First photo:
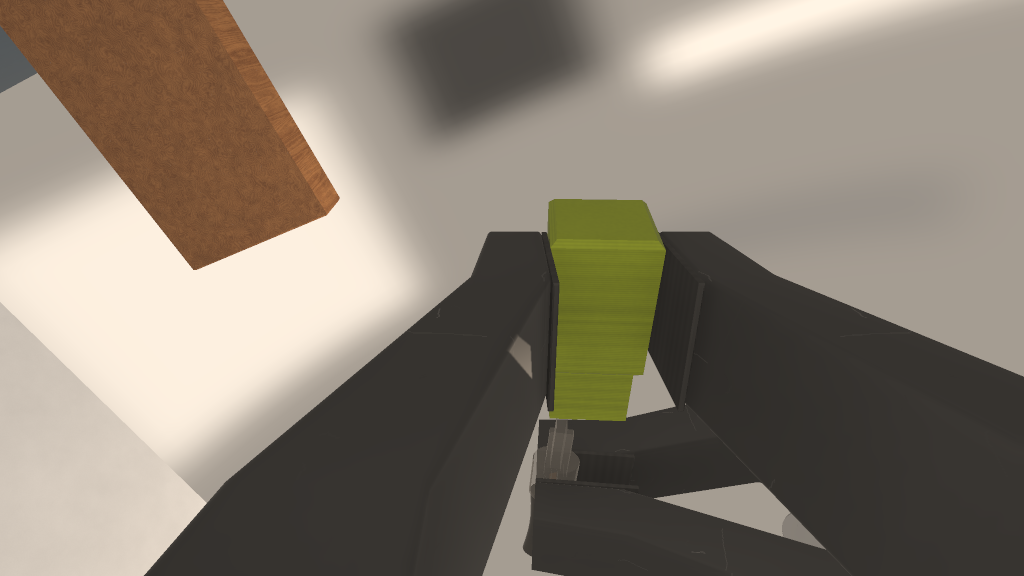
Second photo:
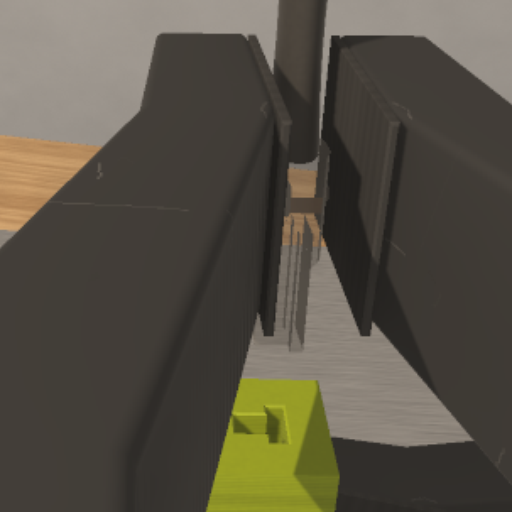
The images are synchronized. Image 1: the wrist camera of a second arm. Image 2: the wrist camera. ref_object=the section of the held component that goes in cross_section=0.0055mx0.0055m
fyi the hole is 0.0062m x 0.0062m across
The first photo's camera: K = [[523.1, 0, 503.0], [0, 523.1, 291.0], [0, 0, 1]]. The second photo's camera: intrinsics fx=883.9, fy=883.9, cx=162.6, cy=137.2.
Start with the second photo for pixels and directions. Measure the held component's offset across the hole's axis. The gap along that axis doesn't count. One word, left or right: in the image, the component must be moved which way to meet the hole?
left

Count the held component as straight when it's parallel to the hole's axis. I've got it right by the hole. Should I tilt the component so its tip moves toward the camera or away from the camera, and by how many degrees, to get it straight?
Tip away from the camera, 4°

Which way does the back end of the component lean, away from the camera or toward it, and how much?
Away from the camera, 4 degrees.

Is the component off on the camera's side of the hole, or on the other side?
the other side

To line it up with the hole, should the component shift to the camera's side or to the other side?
the camera's side
